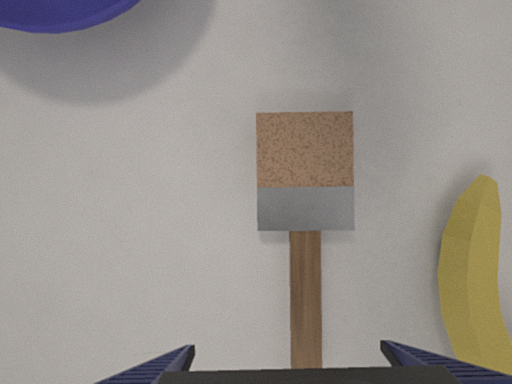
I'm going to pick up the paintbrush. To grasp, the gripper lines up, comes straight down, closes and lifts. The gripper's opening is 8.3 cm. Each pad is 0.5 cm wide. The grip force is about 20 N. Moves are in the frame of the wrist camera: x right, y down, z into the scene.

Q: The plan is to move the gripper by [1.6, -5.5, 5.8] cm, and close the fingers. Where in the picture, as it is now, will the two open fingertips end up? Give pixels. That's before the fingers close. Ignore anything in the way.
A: [237, 218] and [372, 214]

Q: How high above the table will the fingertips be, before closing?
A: 0.6 cm

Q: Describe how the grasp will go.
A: It's held firmly, and lifts cleanly.
